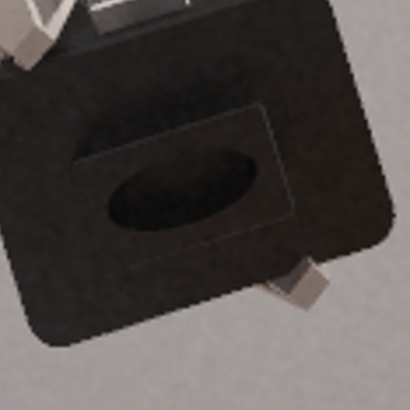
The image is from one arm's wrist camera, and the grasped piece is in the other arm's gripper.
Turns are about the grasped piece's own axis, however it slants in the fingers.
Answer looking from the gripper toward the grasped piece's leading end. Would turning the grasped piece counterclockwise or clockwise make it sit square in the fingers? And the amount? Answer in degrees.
Clockwise, 31°

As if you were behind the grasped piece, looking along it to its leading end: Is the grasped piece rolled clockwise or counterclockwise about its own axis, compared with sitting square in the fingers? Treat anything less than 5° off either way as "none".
Counterclockwise
